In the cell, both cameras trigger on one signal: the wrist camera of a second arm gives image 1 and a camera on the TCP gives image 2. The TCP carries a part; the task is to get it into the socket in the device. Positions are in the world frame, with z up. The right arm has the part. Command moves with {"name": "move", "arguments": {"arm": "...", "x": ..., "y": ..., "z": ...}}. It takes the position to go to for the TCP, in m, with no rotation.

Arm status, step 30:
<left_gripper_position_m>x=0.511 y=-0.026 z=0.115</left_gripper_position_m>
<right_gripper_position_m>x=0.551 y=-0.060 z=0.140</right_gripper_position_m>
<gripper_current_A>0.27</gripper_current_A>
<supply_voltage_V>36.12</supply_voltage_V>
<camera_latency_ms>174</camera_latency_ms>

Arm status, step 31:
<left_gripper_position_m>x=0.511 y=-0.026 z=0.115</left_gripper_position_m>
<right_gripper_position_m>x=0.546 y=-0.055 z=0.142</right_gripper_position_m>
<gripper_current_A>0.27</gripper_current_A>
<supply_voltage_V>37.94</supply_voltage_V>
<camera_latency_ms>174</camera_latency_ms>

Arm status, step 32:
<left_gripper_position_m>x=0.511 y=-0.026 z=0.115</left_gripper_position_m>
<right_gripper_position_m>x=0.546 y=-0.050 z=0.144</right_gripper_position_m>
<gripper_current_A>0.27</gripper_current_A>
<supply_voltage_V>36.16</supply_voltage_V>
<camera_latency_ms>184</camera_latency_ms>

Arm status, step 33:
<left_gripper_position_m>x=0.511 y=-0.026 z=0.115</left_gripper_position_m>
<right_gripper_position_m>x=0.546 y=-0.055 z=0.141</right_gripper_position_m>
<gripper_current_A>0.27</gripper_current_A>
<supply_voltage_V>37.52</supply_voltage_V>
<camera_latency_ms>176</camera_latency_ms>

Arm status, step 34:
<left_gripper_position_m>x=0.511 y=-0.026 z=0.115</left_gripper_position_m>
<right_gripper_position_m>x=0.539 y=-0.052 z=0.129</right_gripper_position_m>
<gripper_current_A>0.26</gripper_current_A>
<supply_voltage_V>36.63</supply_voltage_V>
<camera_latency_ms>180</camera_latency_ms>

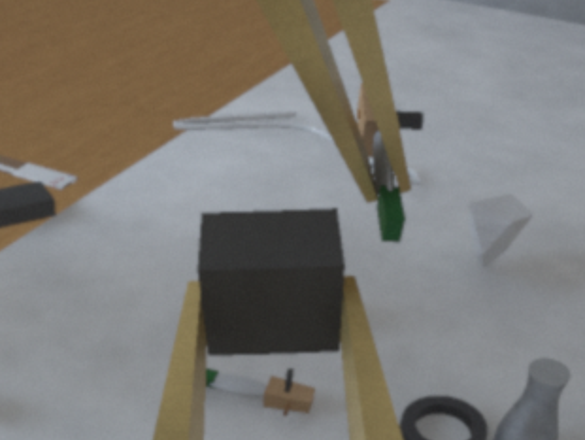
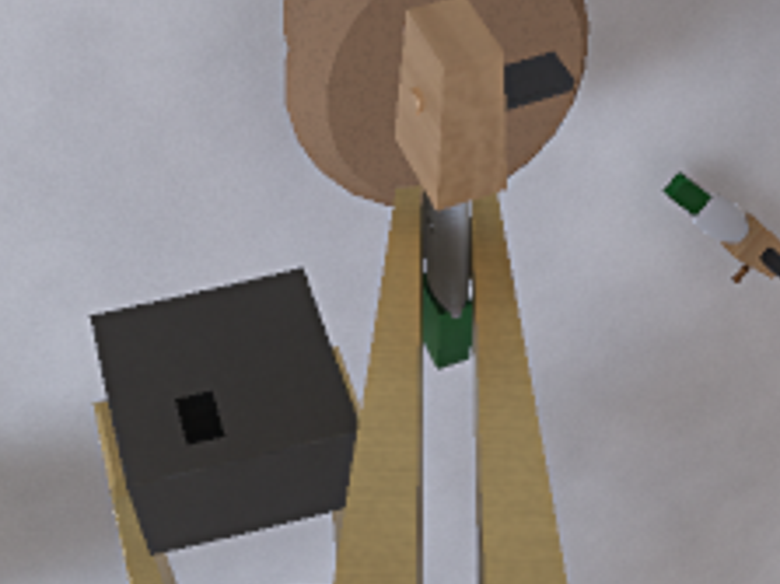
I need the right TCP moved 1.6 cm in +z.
{"name": "move", "arguments": {"arm": "right", "x": 0.539, "y": -0.052, "z": 0.145}}
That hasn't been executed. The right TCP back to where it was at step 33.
{"name": "move", "arguments": {"arm": "right", "x": 0.546, "y": -0.055, "z": 0.141}}
